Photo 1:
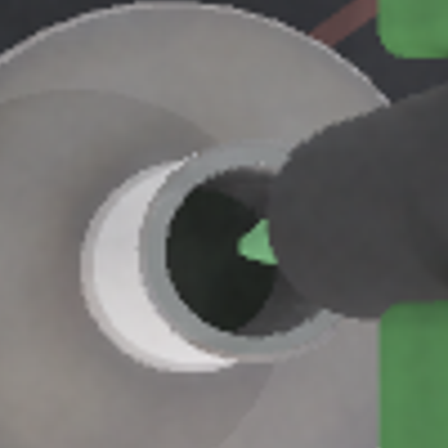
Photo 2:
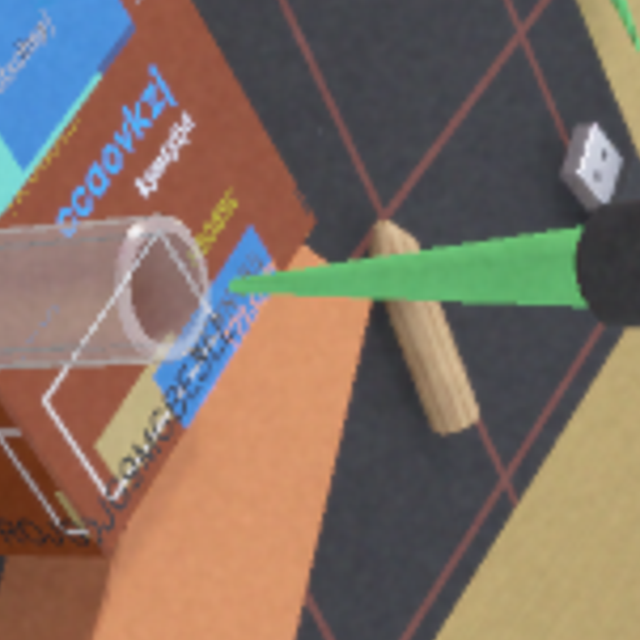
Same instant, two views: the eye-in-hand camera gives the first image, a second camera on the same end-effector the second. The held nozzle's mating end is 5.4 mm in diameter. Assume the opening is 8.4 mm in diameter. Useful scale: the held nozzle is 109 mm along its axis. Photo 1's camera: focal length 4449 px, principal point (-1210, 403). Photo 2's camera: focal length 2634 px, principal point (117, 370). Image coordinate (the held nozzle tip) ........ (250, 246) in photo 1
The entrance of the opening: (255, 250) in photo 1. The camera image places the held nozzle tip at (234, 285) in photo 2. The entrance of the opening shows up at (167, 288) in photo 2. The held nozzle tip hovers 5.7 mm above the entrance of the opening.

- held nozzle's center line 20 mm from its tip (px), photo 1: (321, 230)
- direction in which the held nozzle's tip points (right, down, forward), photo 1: [0.17, 0.00, 0.99]
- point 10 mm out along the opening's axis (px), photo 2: (275, 281)
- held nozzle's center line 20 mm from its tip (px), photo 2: (459, 273)
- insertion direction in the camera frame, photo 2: [-0.76, 0.03, 0.65]
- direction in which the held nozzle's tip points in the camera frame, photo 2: [-0.73, 0.02, 0.69]
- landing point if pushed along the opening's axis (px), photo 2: (173, 289)
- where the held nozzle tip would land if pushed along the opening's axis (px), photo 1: (238, 249)

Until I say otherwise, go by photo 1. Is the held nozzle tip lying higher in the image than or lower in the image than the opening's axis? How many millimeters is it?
0.1 mm higher

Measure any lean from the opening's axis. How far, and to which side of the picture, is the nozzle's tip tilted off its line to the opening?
3° to the left

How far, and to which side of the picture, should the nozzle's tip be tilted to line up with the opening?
3° to the right
